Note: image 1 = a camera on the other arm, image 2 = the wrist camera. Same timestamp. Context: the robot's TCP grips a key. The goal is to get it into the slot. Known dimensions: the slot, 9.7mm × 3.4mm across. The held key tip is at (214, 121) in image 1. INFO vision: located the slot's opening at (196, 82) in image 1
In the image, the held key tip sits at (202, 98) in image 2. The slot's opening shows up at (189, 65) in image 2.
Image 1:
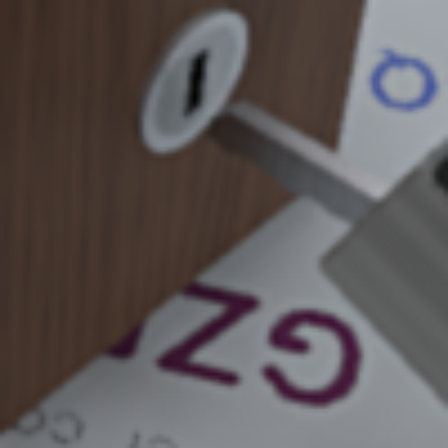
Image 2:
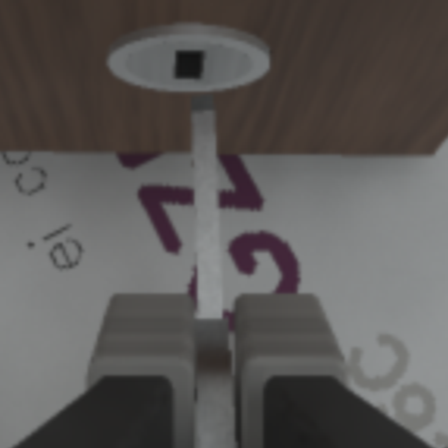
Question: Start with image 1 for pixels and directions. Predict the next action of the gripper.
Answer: Turn the key 2° clockwise, as seen from its back end. Shift the key 3 mm toward the top of the picture and 6 mm nearer to the camera. Then guide it straight in.
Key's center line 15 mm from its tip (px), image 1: (315, 181)
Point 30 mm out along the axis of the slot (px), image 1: (403, 211)
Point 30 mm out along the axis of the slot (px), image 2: (188, 330)
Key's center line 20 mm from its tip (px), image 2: (208, 265)
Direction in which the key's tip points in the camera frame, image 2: [-0.03, -0.92, 0.39]
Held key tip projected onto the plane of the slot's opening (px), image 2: (202, 82)
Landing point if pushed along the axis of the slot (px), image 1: (201, 112)
